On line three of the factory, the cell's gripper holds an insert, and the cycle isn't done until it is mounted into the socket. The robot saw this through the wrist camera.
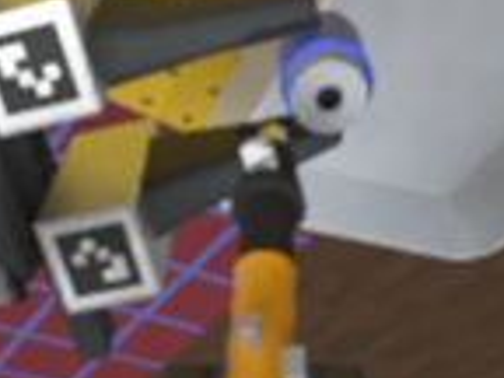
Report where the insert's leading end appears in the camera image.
(272, 135)

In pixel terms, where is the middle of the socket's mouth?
(329, 98)

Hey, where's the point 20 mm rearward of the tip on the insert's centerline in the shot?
(267, 231)

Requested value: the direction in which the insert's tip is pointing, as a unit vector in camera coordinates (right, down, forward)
[0.08, -0.71, 0.70]

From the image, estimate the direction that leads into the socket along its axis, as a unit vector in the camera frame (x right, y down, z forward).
[0.05, -0.52, 0.85]

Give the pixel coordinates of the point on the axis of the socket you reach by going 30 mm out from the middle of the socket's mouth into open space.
(344, 178)

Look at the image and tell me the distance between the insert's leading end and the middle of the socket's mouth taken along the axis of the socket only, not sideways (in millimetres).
19

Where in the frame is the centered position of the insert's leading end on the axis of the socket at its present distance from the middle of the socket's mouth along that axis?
(338, 143)

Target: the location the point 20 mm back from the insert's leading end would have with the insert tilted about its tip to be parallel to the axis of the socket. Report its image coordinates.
(274, 197)

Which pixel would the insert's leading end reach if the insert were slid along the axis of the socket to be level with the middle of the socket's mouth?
(270, 90)

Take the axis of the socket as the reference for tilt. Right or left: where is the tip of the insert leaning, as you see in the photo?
right

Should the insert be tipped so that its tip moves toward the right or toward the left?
Its tip should move toward the left.

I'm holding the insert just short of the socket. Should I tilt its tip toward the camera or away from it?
Away from the camera.

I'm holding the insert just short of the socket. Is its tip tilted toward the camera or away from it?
Toward the camera.

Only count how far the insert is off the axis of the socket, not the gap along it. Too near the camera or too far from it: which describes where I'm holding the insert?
Too near the camera.

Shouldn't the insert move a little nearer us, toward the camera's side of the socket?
No

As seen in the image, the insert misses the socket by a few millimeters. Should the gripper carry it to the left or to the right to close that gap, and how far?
To the right, 9 mm

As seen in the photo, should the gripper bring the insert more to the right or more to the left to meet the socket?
It should bring it more to the right.
